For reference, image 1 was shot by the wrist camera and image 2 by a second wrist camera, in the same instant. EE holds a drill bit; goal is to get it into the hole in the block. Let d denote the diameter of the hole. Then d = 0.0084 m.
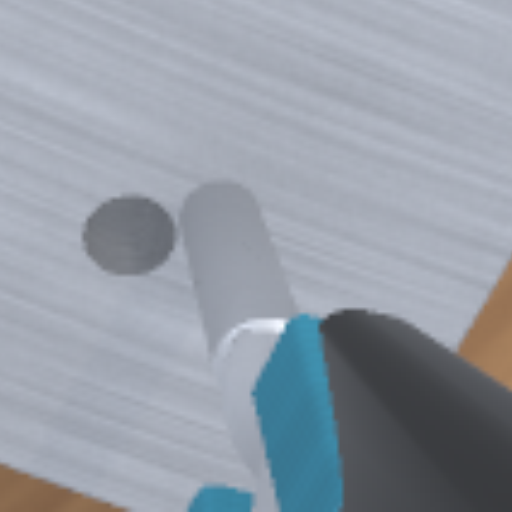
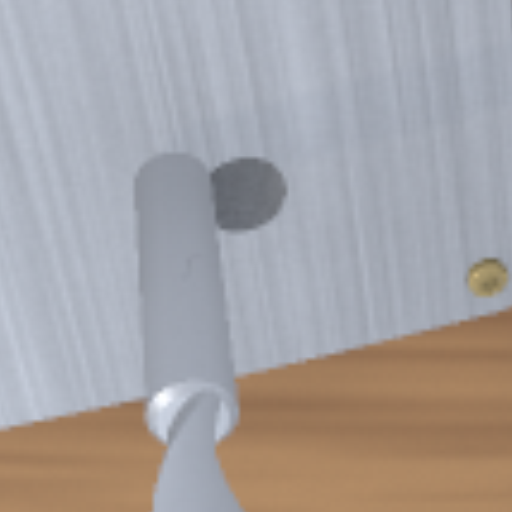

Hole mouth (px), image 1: (129, 236)
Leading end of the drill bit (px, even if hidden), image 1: (218, 214)
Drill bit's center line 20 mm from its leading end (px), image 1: (244, 299)
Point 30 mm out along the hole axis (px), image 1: (138, 403)
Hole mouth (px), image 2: (243, 195)
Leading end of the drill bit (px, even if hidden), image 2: (172, 180)
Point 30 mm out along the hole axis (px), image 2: (306, 398)
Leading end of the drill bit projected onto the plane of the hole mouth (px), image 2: (167, 163)
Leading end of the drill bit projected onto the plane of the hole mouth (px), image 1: (216, 201)

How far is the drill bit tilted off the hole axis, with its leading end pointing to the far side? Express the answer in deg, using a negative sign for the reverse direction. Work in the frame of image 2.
0

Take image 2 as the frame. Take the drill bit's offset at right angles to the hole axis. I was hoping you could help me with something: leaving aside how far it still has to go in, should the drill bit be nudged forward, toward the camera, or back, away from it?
back

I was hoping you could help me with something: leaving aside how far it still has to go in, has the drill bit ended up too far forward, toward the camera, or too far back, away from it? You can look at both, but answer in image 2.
forward

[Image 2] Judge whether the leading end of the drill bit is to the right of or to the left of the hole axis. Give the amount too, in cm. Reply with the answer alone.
Left, 0.60 cm

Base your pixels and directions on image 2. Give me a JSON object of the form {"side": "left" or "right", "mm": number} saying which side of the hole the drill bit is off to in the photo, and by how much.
{"side": "left", "mm": 6.0}

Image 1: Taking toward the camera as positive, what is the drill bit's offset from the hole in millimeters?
2.6 mm

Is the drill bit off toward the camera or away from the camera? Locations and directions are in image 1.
toward the camera

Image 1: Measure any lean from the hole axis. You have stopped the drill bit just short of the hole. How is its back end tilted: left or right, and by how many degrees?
Right, 2°

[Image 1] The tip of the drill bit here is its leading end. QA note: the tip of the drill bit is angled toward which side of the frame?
Left
